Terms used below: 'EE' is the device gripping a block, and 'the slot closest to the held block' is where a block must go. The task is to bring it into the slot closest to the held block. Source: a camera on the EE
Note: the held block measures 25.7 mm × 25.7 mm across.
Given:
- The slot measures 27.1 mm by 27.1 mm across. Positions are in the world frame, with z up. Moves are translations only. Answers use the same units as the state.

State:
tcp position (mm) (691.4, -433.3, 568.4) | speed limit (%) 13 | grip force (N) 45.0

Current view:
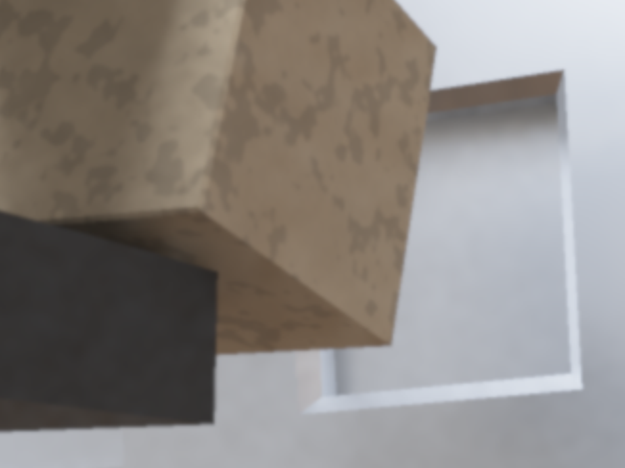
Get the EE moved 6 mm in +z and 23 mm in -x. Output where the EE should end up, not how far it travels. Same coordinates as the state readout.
(668.4, -433.3, 574.4)
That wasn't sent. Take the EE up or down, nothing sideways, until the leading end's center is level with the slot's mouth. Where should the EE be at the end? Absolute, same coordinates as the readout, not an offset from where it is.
(691.4, -433.3, 543.0)
